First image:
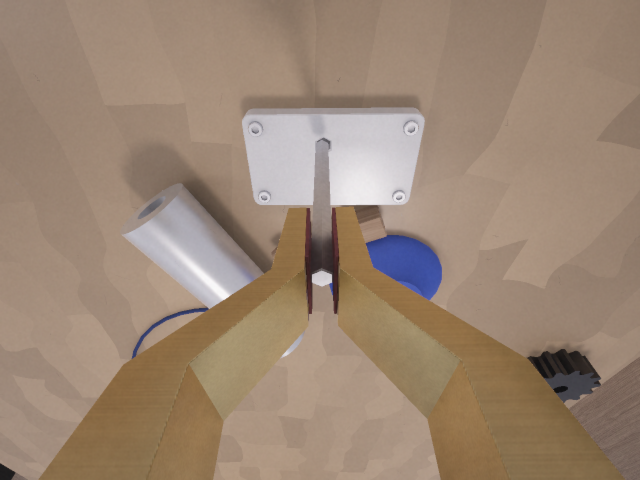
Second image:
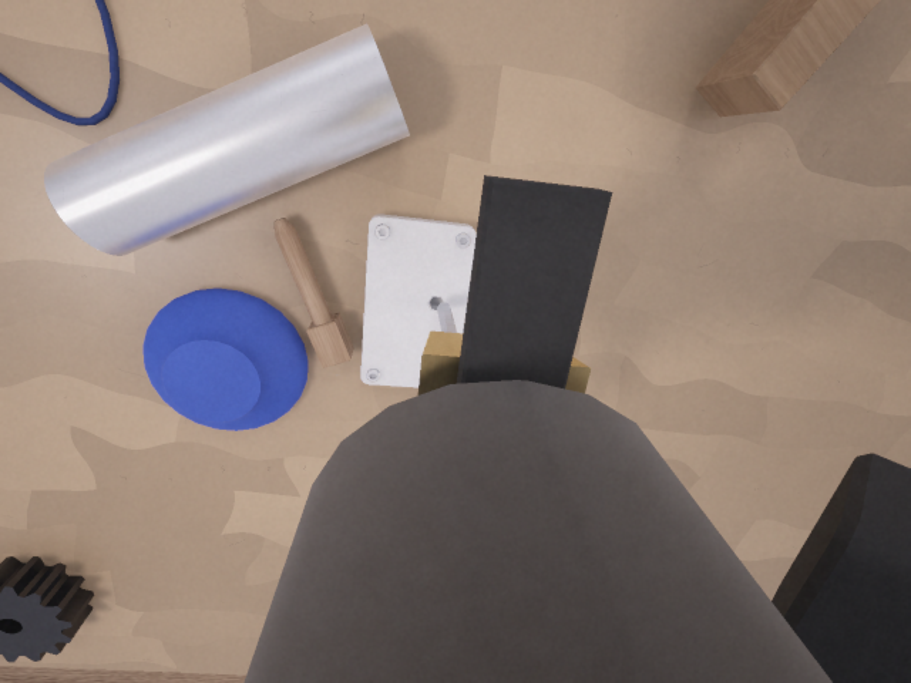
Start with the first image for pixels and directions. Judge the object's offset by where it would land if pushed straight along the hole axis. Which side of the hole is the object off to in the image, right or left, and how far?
Left, 0.7 mm
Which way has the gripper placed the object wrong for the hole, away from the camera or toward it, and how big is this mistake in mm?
Toward the camera, 2.4 mm.
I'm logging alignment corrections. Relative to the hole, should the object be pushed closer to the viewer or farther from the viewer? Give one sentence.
It should be pushed farther from the viewer.
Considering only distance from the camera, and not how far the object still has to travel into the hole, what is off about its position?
It is too close to the camera
